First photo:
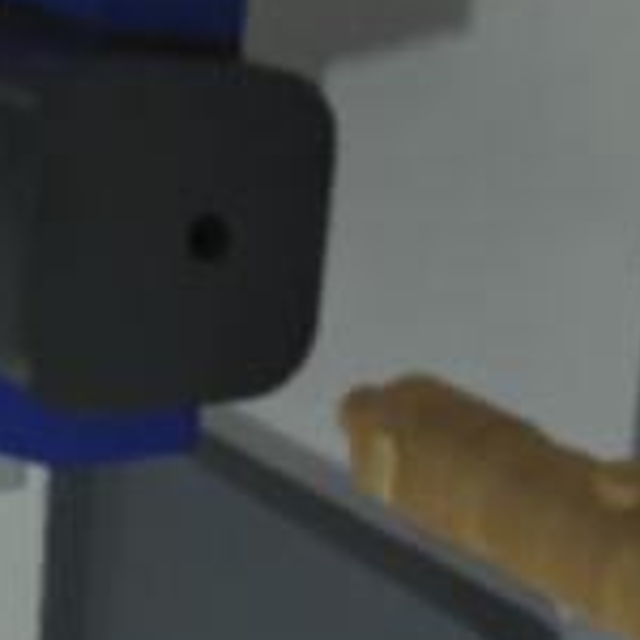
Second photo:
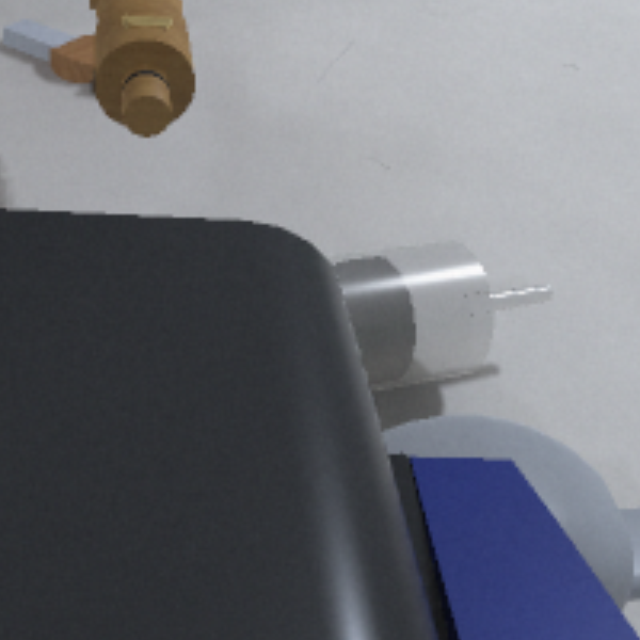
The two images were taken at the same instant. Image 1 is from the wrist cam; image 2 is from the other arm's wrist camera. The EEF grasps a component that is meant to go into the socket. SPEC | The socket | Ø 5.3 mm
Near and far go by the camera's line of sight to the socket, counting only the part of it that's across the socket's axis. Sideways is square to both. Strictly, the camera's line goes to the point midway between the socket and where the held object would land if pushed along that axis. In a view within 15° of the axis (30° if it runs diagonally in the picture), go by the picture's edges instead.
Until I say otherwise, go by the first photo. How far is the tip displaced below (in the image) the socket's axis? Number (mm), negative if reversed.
8.1

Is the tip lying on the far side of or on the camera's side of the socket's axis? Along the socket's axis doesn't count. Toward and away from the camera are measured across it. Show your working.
The first photo: tip at [360, 411], socket at [212, 238]
The second photo: tip at [147, 116], socket at [74, 414]
Let g be the gap along the axis, d the offset away from the first photo's camera, and s the offset downward in the first photo
s ≈ 8.1 mm
In the first photo it looks 16.7 mm out along the axis: 0.5 g + 0.87 d - 0.05 s = 16.7
In the second photo it looks 29.2 mm out along the axis: 0.68 g - 0.66 d + 0.31 s = 29.2
Solving: g = 37.4 mm, d = -1.9 mm
So: camera's side

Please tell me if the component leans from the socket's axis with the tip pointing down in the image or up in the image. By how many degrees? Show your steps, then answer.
Tip at [360, 411]
30 mm back along its center line: [598, 540]
If it were straight, that would be at [598, 540]
The difference has a component of 0.0 px up in the image
At about 14.75 px/mm, that's 0.0 / 14.75 = 0.0 mm
Its rear end leans asin(0.0 / 30) = 0° that way
So: 0°

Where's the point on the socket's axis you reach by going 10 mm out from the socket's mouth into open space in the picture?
[261, 260]

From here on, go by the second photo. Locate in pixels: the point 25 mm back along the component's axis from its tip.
[140, 14]

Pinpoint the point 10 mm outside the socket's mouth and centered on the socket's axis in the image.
[75, 330]

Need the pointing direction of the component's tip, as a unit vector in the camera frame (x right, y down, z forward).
[0.09, 0.53, -0.84]

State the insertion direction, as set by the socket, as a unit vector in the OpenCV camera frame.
[0.09, 0.53, -0.84]

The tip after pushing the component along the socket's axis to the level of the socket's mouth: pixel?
[166, 364]

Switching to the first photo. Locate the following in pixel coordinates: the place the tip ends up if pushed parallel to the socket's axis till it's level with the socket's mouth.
[157, 301]

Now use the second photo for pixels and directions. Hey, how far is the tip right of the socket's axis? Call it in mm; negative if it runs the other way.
6.9

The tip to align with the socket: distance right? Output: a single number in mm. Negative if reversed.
-6.9
